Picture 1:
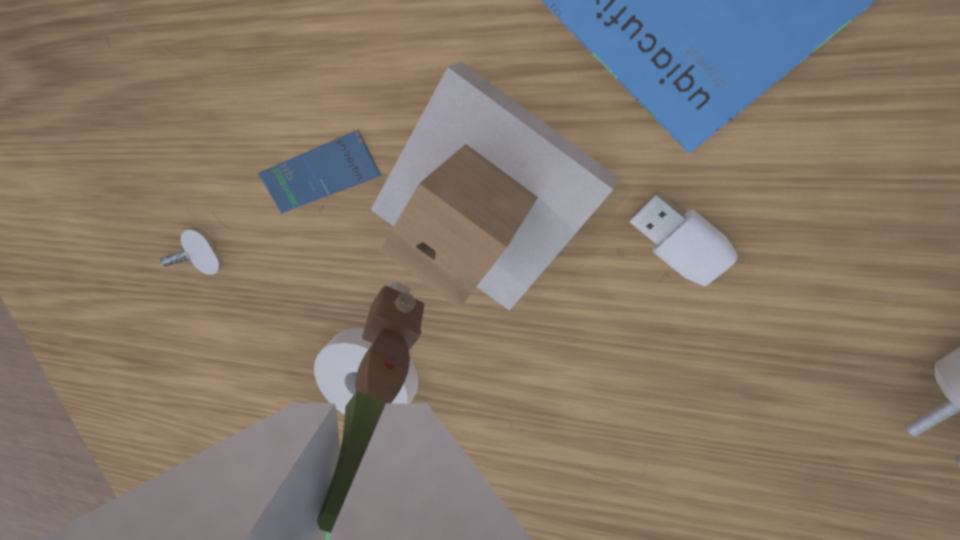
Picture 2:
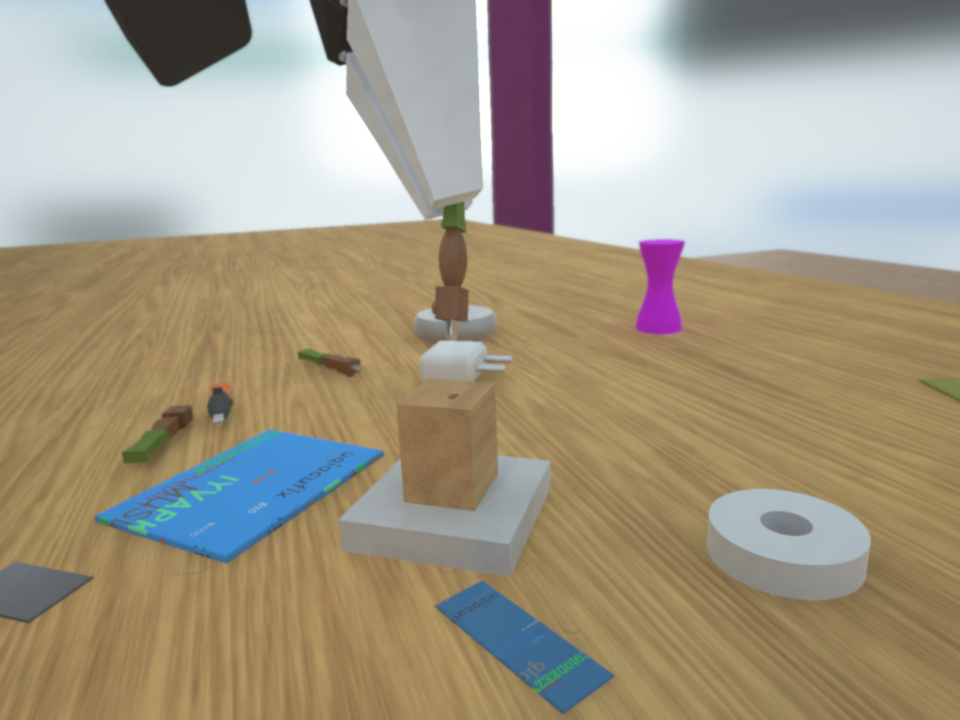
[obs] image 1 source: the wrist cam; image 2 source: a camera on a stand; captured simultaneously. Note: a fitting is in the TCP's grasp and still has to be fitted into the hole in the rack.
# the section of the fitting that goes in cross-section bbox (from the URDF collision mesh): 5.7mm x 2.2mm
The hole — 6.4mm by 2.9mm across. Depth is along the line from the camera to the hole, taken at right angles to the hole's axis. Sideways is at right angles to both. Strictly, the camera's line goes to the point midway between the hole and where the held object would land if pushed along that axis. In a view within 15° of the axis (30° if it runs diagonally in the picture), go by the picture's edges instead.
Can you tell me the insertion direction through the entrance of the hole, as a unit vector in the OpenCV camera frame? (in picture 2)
[0.04, 0.96, 0.27]

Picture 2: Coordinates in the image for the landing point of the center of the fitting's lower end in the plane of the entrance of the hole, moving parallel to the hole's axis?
(453, 394)

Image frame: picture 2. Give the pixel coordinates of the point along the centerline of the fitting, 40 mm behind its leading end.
(454, 221)

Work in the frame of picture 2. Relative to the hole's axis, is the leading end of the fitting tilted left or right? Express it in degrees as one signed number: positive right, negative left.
-4.4

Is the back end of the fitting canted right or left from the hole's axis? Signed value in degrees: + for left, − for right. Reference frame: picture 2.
-4.4

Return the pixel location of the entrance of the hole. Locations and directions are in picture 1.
(427, 250)

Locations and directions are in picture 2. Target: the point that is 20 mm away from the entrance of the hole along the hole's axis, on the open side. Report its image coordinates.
(450, 339)

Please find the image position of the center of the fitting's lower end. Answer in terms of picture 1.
(401, 287)

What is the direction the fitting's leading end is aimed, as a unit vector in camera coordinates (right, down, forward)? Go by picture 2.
[-0.03, 1.00, -0.03]

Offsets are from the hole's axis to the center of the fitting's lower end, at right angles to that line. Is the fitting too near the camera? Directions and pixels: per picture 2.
No

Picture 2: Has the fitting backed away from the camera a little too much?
Yes

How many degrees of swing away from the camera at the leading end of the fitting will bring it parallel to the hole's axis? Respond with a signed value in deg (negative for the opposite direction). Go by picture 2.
17.5

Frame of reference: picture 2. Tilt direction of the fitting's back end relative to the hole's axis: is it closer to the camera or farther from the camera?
farther

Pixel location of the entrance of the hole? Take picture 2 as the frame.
(453, 396)

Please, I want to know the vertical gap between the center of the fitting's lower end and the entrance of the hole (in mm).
19.2 mm

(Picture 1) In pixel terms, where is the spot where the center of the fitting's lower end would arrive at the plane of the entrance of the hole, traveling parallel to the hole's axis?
(431, 252)

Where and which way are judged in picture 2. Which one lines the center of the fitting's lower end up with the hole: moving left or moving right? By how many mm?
left, 0.3 mm

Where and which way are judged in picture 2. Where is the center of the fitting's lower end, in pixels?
(451, 340)

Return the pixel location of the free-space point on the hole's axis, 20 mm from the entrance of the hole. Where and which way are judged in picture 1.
(395, 286)
